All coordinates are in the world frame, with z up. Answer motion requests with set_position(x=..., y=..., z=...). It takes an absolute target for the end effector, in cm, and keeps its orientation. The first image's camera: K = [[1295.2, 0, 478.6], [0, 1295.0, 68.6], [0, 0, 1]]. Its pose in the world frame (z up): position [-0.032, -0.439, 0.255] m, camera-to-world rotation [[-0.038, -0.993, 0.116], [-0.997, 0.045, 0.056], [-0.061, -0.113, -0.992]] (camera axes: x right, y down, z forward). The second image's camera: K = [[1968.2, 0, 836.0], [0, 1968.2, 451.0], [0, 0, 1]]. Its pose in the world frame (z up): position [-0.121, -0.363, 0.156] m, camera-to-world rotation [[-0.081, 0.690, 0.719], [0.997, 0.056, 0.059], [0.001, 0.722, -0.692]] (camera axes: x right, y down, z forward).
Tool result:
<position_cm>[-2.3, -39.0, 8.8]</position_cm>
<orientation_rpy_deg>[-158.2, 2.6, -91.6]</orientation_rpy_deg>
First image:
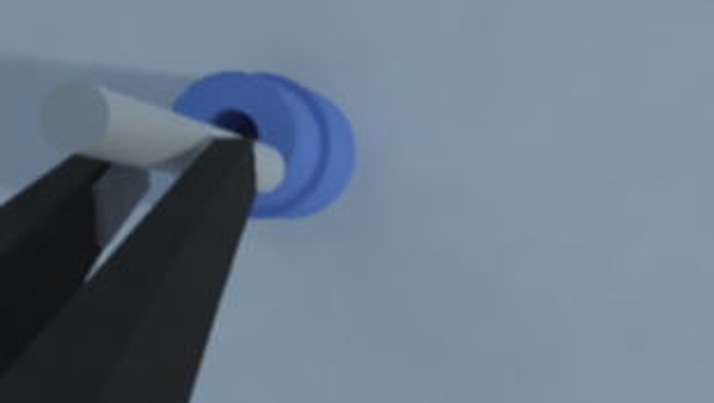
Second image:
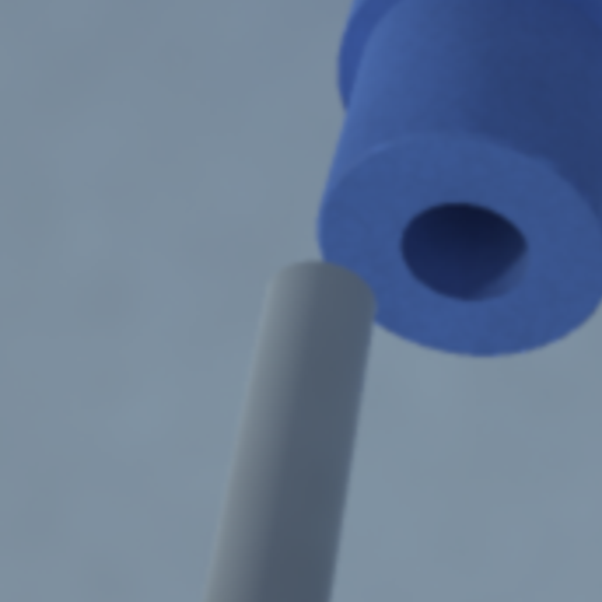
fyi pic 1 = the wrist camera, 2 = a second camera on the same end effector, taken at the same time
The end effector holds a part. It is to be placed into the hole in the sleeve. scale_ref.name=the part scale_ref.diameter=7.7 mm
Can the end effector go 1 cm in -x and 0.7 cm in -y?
set_position(x=-3.3, y=-39.7, z=8.8)
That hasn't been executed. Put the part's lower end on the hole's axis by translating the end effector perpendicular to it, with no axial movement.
set_position(x=-1.7, y=-38.2, z=8.8)
